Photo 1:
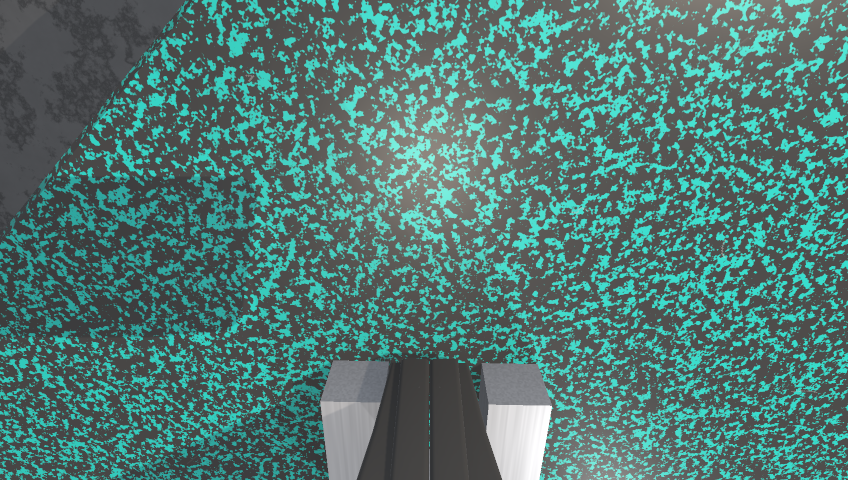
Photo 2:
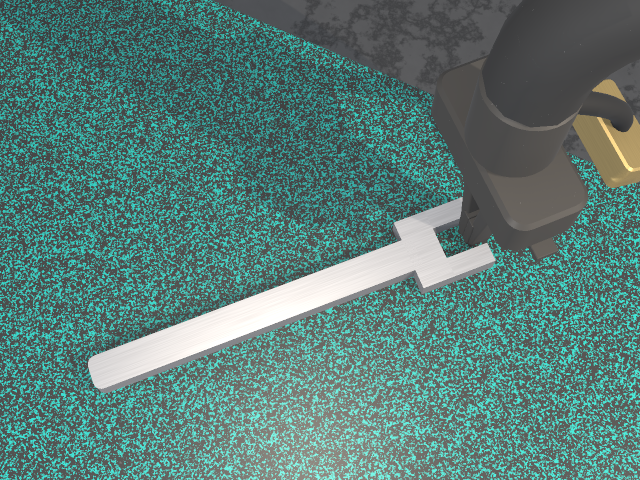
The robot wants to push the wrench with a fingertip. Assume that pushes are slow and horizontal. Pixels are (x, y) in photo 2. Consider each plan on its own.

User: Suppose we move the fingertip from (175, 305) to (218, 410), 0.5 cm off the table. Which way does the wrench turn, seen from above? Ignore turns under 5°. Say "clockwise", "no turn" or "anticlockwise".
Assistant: anticlockwise

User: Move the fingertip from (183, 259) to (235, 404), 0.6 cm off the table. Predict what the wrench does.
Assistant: It slides, and turns counterclockwise by about 25° (seen from above).

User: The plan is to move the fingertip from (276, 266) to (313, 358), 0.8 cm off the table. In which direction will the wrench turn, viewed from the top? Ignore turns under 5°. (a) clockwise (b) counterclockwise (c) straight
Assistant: b
